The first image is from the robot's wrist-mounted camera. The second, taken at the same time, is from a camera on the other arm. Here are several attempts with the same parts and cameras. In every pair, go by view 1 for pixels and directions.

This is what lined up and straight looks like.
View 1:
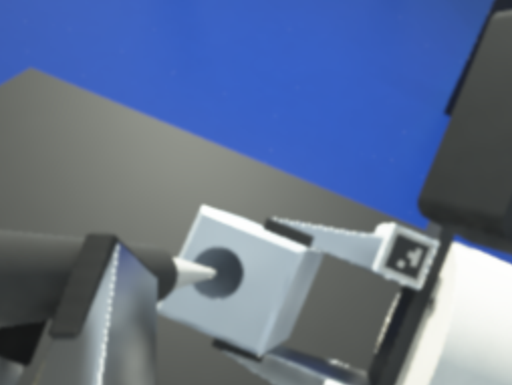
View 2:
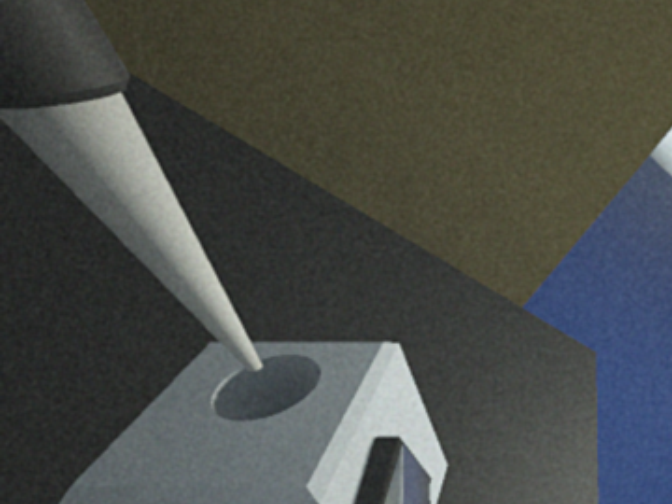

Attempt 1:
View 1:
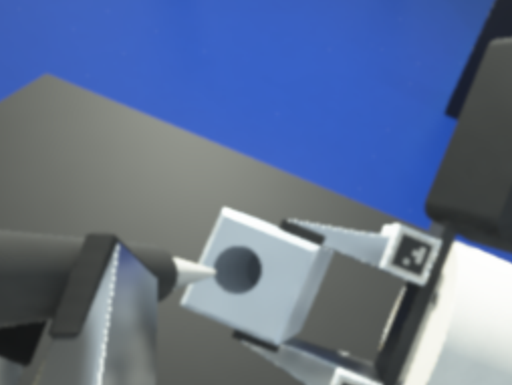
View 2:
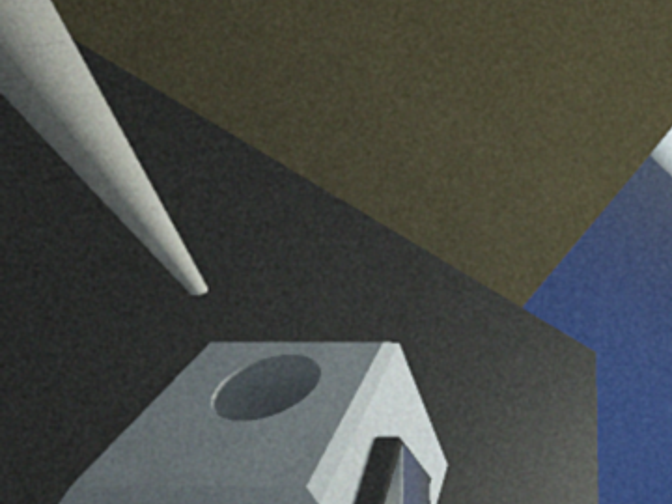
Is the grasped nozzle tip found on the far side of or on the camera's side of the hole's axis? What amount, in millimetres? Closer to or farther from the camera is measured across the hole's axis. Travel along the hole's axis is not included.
2.1 mm to the far side
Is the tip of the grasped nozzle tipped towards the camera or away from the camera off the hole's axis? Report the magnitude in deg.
0 degrees
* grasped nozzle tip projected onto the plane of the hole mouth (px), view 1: (231, 272)

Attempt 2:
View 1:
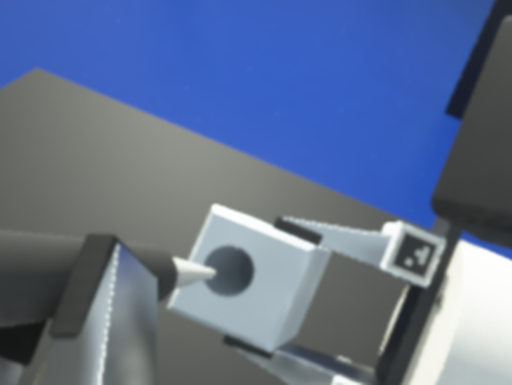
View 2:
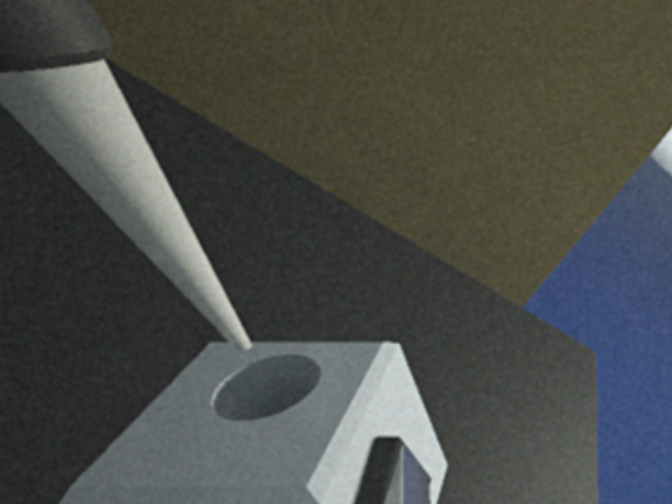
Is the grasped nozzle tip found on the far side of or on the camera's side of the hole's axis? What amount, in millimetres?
2.7 mm to the far side
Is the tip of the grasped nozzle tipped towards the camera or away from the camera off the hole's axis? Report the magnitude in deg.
0 degrees
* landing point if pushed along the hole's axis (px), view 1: (219, 273)
